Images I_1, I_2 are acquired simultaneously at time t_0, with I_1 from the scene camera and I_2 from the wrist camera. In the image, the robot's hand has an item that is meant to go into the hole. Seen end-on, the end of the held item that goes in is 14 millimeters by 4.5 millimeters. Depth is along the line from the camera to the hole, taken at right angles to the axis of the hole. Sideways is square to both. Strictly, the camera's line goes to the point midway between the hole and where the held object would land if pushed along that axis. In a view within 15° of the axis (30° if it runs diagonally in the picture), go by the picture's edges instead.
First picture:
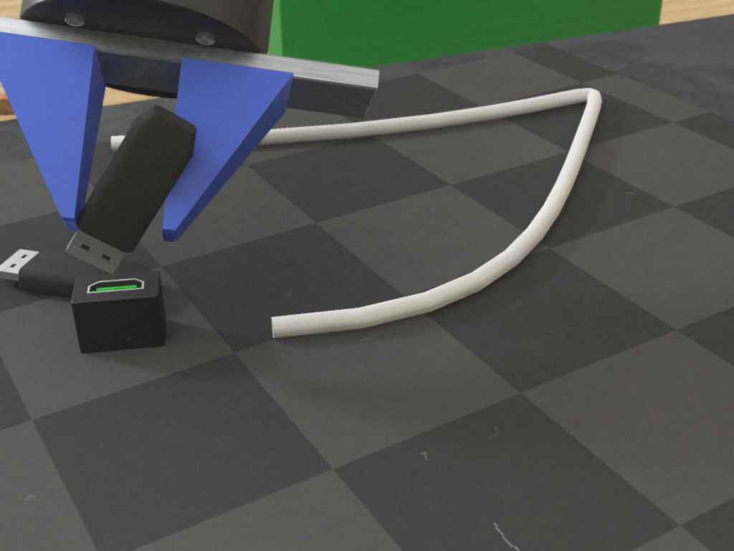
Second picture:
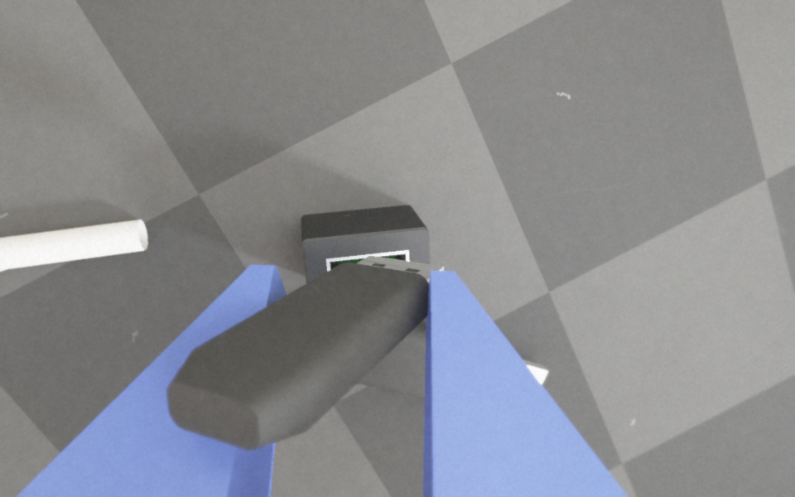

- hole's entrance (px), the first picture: (116, 285)
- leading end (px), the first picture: (90, 259)
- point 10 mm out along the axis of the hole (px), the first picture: (111, 254)
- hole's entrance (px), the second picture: (368, 269)
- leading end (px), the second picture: (406, 272)
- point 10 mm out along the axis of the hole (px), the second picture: (375, 289)
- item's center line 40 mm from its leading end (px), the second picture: (264, 376)
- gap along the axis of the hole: 10.5 mm
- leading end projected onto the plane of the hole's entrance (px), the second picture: (396, 253)
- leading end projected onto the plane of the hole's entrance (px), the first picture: (95, 292)
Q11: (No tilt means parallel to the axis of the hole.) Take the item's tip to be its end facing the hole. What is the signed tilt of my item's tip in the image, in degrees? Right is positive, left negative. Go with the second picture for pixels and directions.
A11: 31°
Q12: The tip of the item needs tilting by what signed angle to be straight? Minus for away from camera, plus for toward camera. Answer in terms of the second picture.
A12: +15°
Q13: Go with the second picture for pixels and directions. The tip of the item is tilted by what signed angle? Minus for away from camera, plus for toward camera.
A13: -15°
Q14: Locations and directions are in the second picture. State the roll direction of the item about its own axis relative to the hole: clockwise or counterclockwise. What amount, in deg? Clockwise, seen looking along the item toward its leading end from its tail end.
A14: clockwise, 3°
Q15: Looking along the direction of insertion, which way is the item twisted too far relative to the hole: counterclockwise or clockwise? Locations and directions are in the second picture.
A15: clockwise
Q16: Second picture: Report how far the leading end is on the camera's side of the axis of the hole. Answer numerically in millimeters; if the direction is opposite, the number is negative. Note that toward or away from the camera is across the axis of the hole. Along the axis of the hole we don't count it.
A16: 1.0
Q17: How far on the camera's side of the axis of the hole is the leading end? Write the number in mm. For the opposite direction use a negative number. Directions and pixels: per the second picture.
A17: 1.0
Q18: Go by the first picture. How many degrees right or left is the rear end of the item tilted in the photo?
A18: 33° right.
